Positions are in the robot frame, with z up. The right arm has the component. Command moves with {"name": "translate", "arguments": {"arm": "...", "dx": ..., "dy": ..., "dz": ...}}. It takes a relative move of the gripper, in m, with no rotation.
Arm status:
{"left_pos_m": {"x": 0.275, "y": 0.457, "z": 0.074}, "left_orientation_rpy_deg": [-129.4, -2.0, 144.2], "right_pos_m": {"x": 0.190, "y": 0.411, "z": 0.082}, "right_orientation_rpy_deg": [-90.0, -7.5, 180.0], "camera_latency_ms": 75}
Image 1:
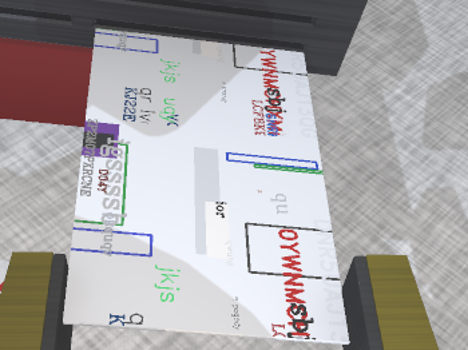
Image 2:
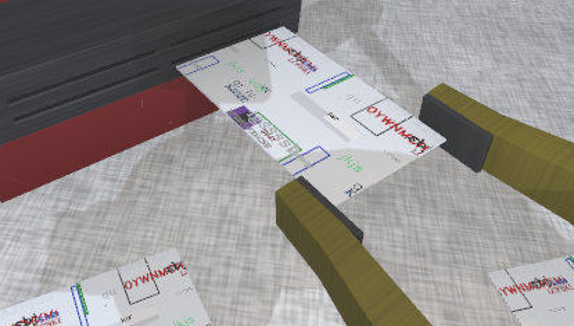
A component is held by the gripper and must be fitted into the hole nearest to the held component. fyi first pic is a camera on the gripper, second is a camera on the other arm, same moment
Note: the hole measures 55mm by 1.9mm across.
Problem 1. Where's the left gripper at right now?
{"x": 0.275, "y": 0.457, "z": 0.074}
